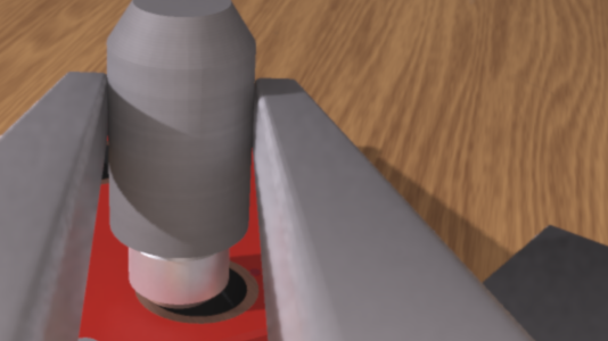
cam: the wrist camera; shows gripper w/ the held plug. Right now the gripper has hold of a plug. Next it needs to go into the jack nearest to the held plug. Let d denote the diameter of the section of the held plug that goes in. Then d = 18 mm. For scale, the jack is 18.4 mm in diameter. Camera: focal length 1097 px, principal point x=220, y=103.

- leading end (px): x=178, y=288
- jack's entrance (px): x=196, y=287
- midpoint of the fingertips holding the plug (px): x=181, y=103
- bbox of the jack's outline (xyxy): [146, 260, 247, 316]
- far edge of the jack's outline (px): x=197, y=260
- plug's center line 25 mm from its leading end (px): x=180, y=165
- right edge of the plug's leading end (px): x=213, y=289
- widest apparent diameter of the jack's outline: 101 px
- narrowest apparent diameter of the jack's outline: 56 px
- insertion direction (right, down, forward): [-0.04, 0.91, 0.40]
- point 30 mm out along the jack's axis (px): x=201, y=139
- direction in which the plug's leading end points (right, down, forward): [-0.03, 0.92, 0.40]
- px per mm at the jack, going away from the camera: 3.1
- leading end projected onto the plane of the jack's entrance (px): x=178, y=289
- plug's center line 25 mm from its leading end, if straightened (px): x=181, y=165

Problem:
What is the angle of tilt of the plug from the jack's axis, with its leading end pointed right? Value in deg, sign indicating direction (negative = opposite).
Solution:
1

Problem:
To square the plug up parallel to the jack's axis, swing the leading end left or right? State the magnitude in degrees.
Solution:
1 deg left

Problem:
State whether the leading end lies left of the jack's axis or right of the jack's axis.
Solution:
left

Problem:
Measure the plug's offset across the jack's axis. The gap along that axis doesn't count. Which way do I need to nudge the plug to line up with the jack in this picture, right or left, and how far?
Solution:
Right, 3.3 mm

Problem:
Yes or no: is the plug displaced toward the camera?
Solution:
Yes
